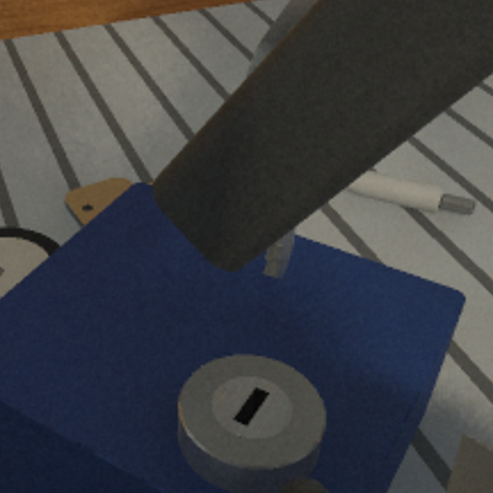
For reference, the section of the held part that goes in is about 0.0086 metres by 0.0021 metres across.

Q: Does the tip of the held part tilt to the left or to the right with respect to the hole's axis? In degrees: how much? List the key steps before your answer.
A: Tip at (277, 272)
30 mm back along its center line: (288, 116)
If it were straight, that would be at (300, 103)
The difference has a component of 10.5 px to the left
At about 7.66 px/mm, that's 10.5 / 7.66 = 1.4 mm
Its rear end leans asin(1.4 / 30) = 3° that way, so its tip points to the right
Final answer: Right, 3°
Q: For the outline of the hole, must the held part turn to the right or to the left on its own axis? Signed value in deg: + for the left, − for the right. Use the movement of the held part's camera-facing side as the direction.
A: +6
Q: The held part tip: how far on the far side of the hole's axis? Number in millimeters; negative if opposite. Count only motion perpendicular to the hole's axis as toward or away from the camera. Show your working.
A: Tip at (277, 272), hole at (251, 406)
Gap along the axis ≈ 29.6 mm
Pushed straight in, it lands at (260, 392)
Its miss has a component of 14.9 px further from the camera
Scale that way ≈ 4.12 px/mm
Offset = 14.9 / 4.12 = 3.6 mm
Final answer: +3.6
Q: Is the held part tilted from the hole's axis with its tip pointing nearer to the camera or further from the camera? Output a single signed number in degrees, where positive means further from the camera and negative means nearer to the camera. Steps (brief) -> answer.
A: If it were straight, the held part would be seen about 50° from end-on
It's seen about 44° from end-on
Its rear end leans 50 - 44 = 6° nearer to the camera, so its tip points further from the camera
Final answer: +6
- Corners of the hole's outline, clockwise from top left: (256, 387), (269, 393), (246, 426), (232, 419)
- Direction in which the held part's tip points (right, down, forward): [0.12, 0.69, 0.72]
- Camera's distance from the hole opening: 14.2 cm
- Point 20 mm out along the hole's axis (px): (261, 328)
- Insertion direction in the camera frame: [0.05, 0.76, 0.65]
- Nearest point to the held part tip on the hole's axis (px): (267, 285)
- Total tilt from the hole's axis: 7°
